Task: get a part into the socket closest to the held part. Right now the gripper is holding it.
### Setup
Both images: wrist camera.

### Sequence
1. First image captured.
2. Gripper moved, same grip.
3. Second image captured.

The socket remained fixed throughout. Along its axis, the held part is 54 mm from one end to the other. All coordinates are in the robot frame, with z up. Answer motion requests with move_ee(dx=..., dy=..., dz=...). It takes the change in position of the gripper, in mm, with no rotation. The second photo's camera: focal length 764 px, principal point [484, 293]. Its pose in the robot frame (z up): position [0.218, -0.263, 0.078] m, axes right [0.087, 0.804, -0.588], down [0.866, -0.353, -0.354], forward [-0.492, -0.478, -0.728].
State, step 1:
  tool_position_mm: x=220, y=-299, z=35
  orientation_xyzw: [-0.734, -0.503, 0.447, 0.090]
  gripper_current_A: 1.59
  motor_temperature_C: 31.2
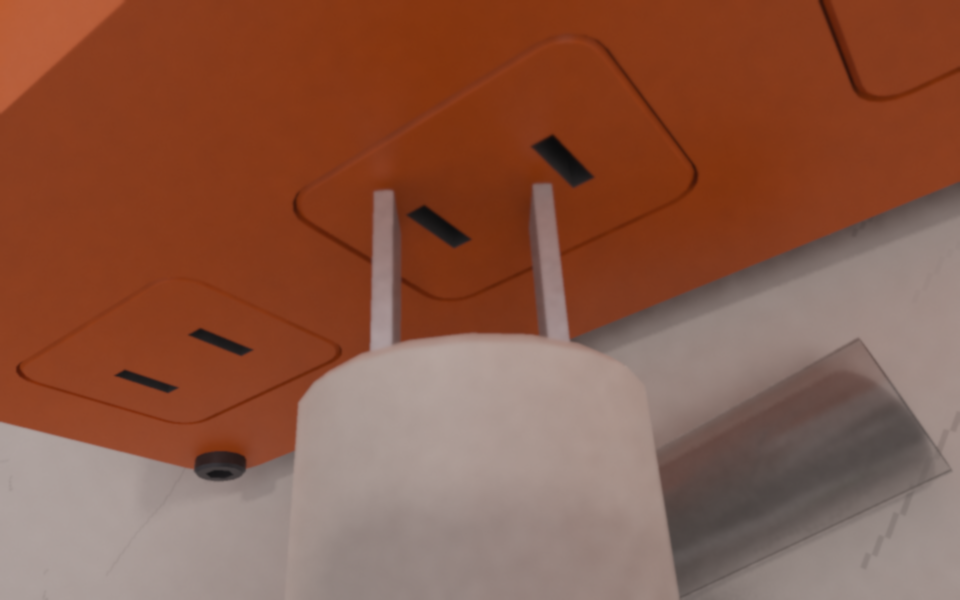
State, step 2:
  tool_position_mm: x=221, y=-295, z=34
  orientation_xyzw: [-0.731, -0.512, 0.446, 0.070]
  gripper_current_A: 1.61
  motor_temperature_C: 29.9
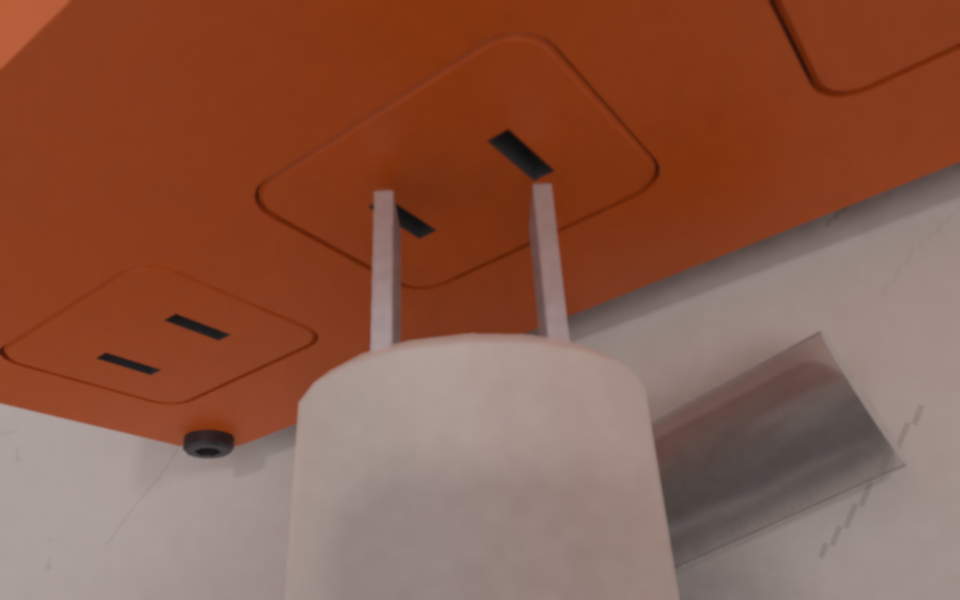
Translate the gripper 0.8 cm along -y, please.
move_ee(dx=0, dy=-8, dz=0)
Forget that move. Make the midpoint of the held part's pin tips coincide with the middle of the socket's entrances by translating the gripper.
move_ee(dx=-2, dy=0, dz=0)
